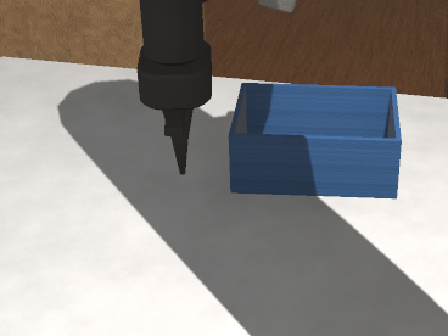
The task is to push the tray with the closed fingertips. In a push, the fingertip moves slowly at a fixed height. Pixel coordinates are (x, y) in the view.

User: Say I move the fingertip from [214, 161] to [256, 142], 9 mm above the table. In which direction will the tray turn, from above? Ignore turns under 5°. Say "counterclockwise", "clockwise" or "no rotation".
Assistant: clockwise

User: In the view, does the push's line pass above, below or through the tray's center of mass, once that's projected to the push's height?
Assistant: Above it

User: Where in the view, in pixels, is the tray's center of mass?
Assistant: [315, 145]
